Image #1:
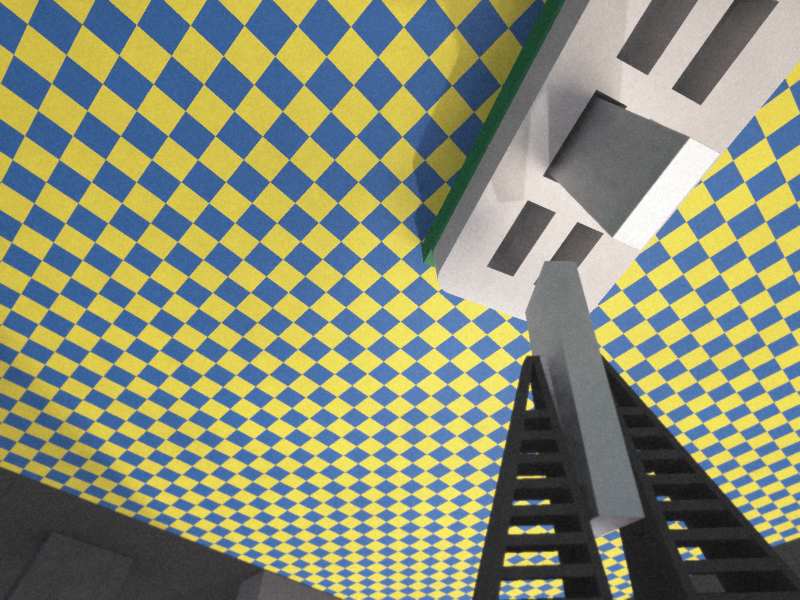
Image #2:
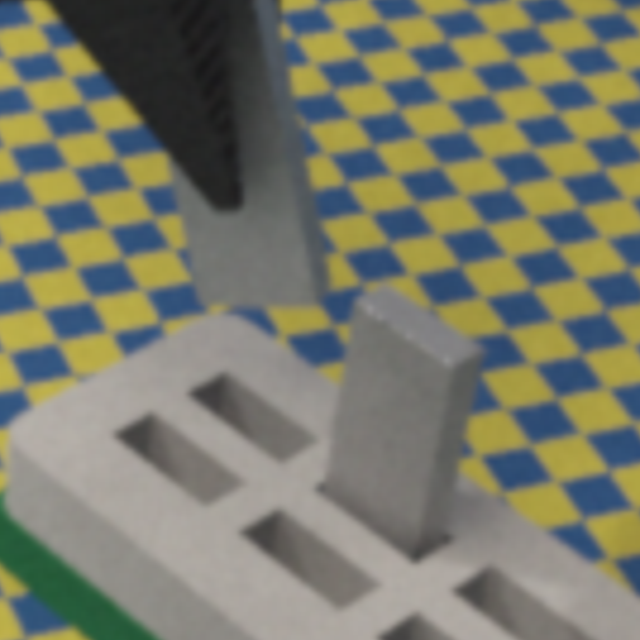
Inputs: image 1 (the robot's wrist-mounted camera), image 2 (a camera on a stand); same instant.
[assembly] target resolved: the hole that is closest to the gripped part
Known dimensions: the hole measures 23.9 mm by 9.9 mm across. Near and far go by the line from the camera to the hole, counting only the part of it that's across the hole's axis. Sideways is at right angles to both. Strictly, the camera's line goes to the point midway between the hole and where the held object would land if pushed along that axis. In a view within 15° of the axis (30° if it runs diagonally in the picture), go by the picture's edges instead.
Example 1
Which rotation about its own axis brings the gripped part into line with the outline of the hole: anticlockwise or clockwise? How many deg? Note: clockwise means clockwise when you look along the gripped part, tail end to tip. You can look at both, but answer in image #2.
Clockwise, 24 degrees

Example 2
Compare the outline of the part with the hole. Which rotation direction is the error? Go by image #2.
Counterclockwise

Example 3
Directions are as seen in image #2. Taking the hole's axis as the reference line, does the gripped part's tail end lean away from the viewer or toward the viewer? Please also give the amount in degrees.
Away, 9 degrees

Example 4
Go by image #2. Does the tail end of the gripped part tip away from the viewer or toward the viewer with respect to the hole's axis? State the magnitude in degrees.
Away, 9 degrees

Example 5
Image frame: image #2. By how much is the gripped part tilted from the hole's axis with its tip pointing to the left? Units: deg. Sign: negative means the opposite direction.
-17

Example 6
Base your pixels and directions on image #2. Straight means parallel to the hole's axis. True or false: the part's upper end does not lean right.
true
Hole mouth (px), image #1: [520, 240]
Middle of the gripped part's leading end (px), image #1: [548, 288]
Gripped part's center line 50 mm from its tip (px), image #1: [592, 500]
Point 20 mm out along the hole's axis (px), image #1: [538, 274]
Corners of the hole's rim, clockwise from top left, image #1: [527, 200], [556, 212], [513, 276], [486, 266]
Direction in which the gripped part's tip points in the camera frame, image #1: [0.04, -0.81, 0.59]
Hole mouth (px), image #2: [252, 416]
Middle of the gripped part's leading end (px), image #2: [266, 296]
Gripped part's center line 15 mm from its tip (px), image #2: [248, 216]
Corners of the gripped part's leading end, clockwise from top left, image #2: [216, 285], [332, 285], [317, 307], [200, 307]
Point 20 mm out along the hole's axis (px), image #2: [264, 327]
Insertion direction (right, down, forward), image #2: [0.00, 0.70, 0.71]
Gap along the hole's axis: 26.9 mm
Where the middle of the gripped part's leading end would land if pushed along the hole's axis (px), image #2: [249, 417]
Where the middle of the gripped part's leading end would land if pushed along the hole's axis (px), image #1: [521, 241]

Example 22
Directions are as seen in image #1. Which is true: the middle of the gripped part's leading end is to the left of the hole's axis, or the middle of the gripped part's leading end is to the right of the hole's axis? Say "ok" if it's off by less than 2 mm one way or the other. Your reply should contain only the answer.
ok
